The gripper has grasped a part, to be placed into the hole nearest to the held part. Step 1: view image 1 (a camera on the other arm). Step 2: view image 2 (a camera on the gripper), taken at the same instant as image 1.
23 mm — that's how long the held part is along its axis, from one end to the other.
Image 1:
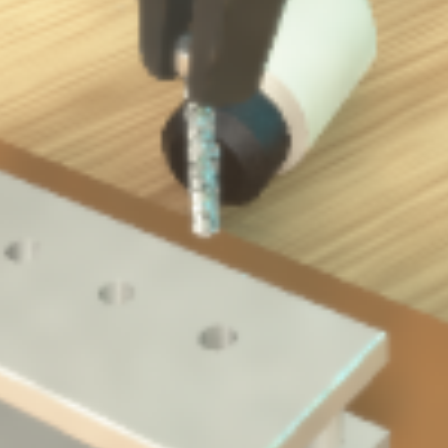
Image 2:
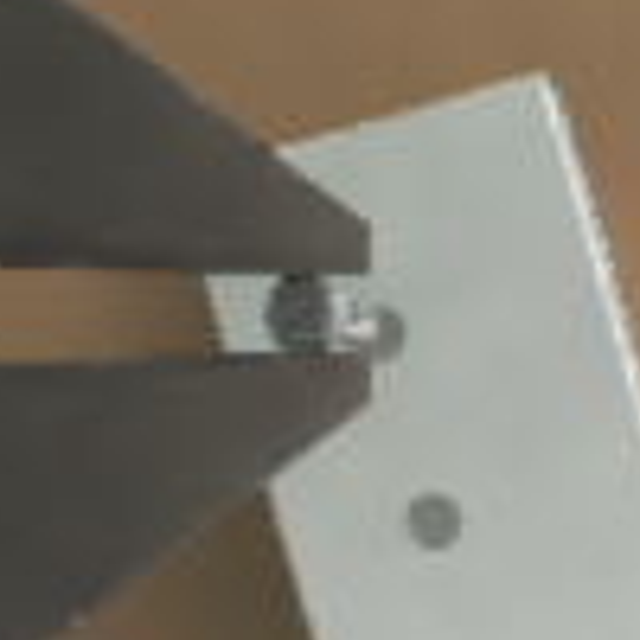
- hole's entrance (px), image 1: (217, 337)
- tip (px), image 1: (206, 227)
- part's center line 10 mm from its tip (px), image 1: (202, 151)
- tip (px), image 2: (358, 324)
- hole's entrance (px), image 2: (377, 333)
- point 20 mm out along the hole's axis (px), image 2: (336, 336)
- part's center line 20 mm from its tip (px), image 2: (310, 315)
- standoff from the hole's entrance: 15.9 mm
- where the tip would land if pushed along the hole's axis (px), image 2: (388, 323)
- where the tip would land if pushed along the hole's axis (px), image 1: (215, 344)
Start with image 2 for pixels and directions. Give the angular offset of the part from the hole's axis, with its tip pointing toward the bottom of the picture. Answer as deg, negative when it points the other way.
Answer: 1.8
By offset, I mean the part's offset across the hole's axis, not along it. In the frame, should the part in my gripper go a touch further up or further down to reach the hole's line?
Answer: down
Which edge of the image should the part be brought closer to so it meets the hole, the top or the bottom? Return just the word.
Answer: bottom
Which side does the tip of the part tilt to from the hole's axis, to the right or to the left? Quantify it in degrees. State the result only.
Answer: left, 0.1°
